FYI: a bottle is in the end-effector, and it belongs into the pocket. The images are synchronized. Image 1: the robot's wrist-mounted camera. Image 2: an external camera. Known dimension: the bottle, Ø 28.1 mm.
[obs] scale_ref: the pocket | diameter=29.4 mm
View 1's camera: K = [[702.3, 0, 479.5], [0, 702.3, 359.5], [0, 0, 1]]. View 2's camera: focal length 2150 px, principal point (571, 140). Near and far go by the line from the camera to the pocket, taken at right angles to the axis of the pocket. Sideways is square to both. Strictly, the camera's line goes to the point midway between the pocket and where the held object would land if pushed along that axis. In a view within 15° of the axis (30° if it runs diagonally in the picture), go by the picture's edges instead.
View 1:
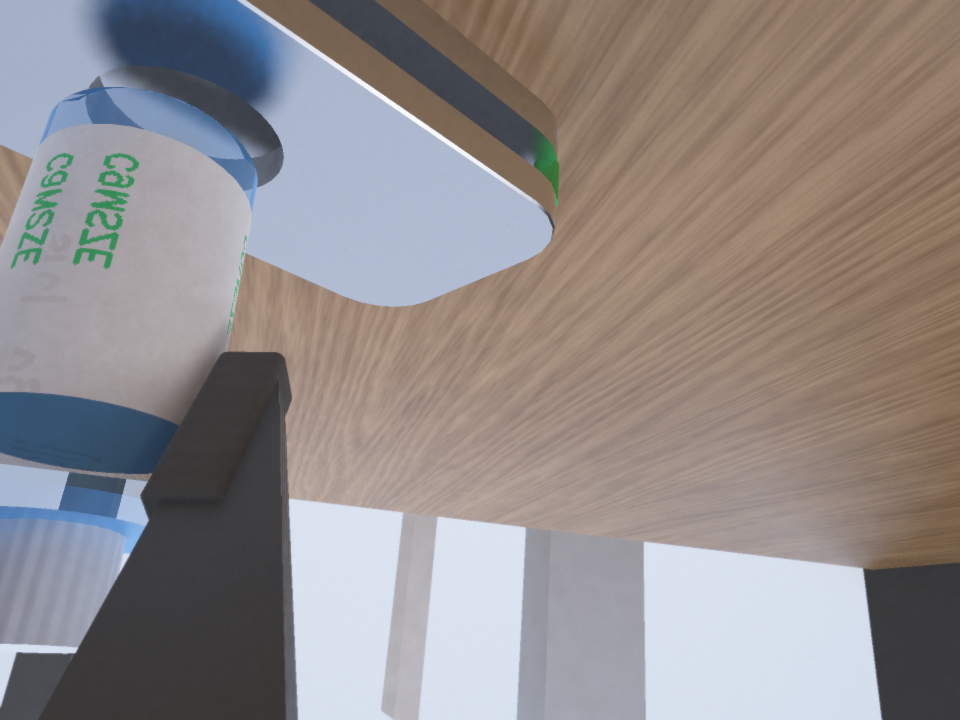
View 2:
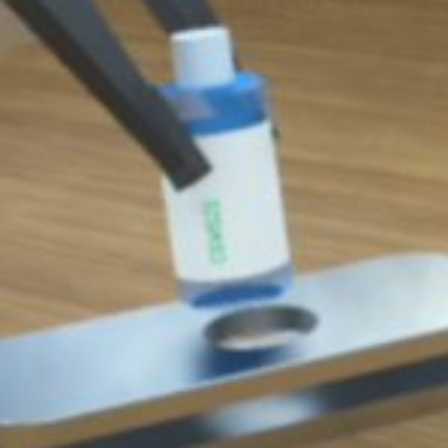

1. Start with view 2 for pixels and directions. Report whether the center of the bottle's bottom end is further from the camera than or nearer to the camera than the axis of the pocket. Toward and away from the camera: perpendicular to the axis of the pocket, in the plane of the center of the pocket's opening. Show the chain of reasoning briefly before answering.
View 2: leading end at (237, 297), pocket at (260, 326)
View 1: leading end at (160, 152), pocket at (188, 136)
Let g be the gap along the axis, d the offset away from view 2's camera, and s the offset to the right in view 2
s ≈ -5.1 mm
In view 2 it looks 8.0 mm out along the axis: 0.94 g + 0.35 d = 8.0
In view 1 it looks 3.6 mm out along the axis: 0.83 g - 0.48 d + 0.3 s = 3.6
Solving: g = 7.6 mm, d = 2.5 mm
Final answer: further
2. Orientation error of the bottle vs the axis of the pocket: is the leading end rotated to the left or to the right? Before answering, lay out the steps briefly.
Leading end at (237, 297)
50 mm back along its center line: (209, 103)
If it were straight, that would be at (216, 106)
The difference has a component of 7.5 px to the left
At about 4.11 px/mm, that's 7.5 / 4.11 = 1.8 mm
Its tail end leans asin(1.8 / 50) = 2° that way, so its leading end points to the right
Final answer: right
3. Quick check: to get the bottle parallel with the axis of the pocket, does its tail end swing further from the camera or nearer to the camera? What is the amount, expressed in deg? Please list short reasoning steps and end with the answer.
If it were straight, the bottle would be seen about 70° from end-on
It's seen about 76° from end-on
Its tail end leans 76 - 70 = 6° further from the camera, so its leading end points nearer to the camera
Final answer: nearer, 6°
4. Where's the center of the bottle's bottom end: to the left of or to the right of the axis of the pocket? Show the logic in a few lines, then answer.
Leading end at (237, 297), pocket at (260, 326)
Gap along the axis ≈ 7.6 mm
Pushed straight in, it lands at (240, 325)
Its miss has a component of 20.6 px to the left
Scale that way ≈ 4.0 px/mm
Offset = 20.6 / 4.0 = 5.2 mm
Final answer: left
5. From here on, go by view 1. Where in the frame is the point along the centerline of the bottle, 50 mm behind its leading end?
(70, 485)
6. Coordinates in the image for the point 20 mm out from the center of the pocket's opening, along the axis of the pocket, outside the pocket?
(158, 246)
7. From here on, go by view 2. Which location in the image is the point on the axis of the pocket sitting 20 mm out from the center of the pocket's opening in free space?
(253, 251)
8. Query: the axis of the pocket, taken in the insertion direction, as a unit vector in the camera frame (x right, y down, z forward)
[0.06, 0.96, 0.28]
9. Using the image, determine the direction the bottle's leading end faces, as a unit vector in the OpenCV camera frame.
[0.11, 0.97, 0.20]
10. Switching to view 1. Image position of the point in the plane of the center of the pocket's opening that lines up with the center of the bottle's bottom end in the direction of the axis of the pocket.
(172, 111)
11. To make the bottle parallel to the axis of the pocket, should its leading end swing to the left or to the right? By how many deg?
right, 1°
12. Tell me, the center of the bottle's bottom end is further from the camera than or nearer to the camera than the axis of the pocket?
nearer
